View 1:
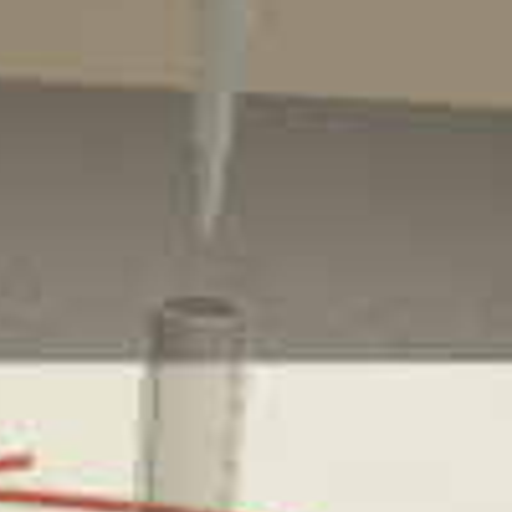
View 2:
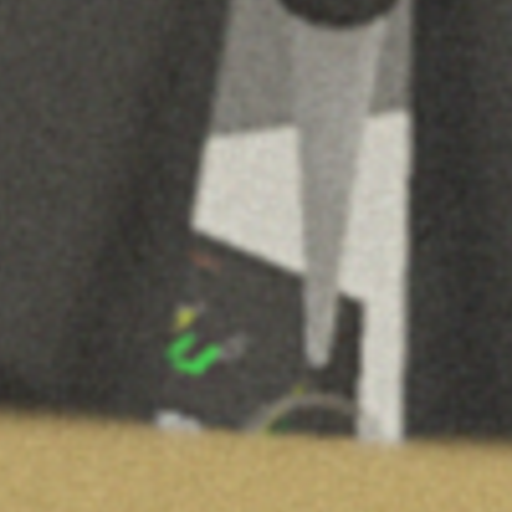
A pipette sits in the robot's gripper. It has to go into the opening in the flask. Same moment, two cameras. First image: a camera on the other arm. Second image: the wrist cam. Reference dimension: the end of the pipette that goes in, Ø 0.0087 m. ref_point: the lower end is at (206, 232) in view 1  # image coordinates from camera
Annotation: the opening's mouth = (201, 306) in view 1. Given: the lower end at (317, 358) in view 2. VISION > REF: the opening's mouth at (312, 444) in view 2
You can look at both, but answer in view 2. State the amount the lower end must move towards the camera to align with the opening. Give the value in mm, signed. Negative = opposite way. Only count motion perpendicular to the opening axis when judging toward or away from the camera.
0.0
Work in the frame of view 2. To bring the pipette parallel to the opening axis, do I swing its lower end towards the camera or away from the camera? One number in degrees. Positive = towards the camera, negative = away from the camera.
0.0
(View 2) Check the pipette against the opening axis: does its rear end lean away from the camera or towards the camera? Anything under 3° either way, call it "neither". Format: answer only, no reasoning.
neither
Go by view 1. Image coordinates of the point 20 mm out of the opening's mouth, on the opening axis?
(212, 157)
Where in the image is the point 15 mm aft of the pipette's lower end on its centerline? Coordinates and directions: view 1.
(215, 118)
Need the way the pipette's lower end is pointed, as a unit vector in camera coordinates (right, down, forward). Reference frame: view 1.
[-0.11, 0.93, 0.35]
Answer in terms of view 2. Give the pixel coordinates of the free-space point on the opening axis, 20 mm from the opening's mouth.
(322, 271)
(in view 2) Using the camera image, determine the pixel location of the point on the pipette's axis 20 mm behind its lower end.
(327, 179)
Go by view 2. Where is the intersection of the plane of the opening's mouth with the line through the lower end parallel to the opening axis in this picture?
(312, 444)
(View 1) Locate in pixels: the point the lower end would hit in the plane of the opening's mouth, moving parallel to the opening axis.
(201, 306)
